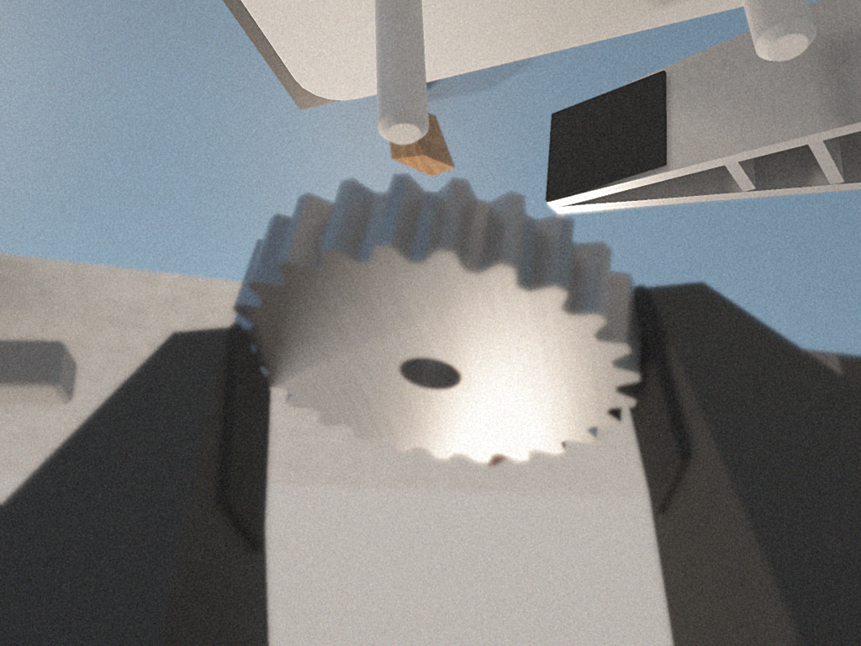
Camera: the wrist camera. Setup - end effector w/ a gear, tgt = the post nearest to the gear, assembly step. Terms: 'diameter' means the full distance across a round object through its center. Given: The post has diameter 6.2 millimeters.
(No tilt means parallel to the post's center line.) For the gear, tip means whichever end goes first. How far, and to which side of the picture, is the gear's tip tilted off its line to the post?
12° to the right
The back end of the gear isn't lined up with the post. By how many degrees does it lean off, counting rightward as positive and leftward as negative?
-12°
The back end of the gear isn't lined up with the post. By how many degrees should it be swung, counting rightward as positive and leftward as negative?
+12°
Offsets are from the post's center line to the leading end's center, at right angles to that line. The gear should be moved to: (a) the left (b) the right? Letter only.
a
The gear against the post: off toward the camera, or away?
toward the camera
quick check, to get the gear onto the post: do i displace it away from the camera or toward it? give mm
away from the camera, 2.5 mm
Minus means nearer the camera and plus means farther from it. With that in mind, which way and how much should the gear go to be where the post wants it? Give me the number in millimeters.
+2.5 mm
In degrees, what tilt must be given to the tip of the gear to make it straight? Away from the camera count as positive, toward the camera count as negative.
-9°
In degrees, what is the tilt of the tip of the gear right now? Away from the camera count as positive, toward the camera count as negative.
+9°
